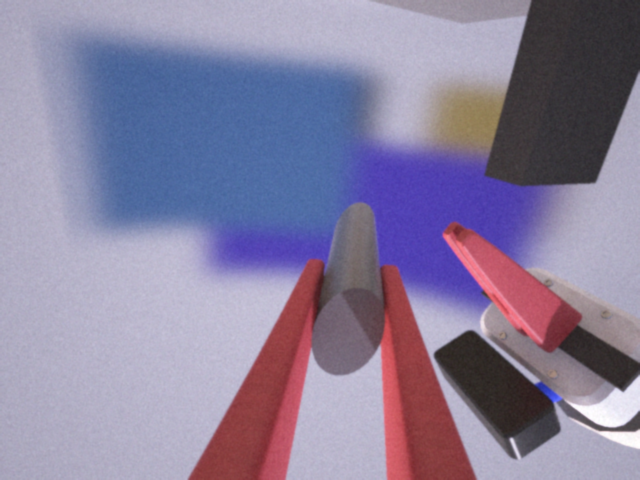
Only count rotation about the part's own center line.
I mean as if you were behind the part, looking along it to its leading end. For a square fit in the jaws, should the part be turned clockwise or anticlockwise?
Anticlockwise

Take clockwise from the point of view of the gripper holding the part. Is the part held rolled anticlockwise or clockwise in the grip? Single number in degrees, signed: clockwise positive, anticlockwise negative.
15
